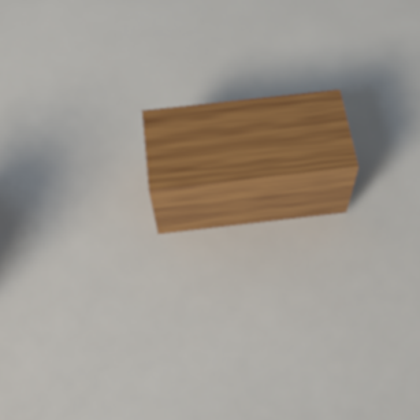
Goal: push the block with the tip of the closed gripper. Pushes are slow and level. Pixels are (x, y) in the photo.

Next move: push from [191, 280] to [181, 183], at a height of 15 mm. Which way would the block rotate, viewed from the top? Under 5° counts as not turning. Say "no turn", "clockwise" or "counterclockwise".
clockwise
